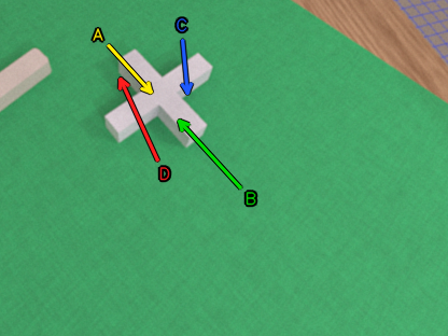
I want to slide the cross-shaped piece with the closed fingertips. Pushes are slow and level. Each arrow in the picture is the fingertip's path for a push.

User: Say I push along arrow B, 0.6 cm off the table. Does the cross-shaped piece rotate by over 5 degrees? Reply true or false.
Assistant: false
